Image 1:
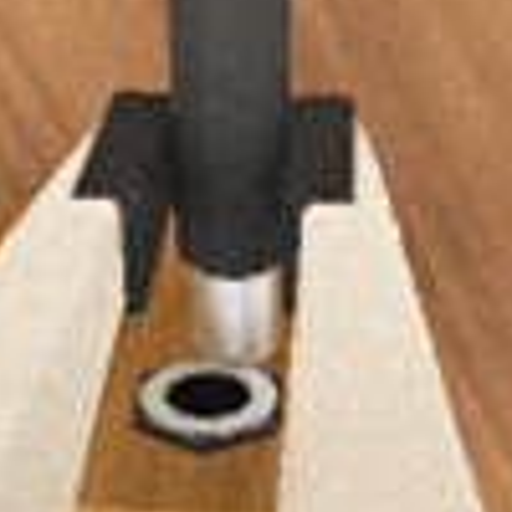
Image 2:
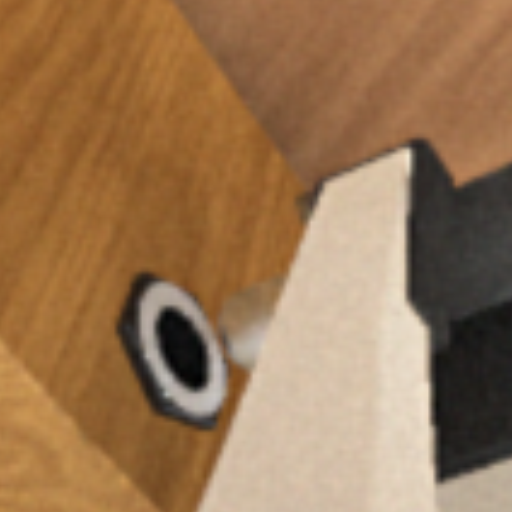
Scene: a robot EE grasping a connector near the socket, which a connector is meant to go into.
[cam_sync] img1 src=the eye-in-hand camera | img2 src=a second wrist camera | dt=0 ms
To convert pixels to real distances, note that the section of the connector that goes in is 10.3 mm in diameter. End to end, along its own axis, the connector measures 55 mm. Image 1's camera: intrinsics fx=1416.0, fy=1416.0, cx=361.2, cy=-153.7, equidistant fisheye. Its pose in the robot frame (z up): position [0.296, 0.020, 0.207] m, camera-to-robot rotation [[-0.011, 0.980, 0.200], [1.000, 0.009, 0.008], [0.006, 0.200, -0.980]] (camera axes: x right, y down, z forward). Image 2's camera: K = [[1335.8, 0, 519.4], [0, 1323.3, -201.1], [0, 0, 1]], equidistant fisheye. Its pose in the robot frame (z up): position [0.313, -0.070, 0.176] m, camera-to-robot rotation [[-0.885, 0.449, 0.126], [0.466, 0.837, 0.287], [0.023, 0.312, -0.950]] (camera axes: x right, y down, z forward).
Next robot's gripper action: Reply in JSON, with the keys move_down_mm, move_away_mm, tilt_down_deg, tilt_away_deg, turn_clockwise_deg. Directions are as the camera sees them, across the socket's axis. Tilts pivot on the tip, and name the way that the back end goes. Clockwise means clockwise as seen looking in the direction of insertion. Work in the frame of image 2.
{"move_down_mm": -1.1, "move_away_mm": -4.3, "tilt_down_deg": 0, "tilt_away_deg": 0, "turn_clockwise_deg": 0}
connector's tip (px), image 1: (237, 350)
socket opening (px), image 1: (208, 395)
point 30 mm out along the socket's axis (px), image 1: (199, 169)
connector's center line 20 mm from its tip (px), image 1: (233, 201)
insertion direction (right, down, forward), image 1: [-0.01, 0.98, 0.20]
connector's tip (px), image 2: (237, 339)
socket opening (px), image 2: (183, 348)
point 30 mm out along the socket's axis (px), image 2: (413, 259)
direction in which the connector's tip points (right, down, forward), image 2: [-0.88, 0.45, 0.13]
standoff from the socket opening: 4.7 mm
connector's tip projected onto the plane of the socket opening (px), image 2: (204, 351)
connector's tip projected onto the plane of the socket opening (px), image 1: (238, 382)
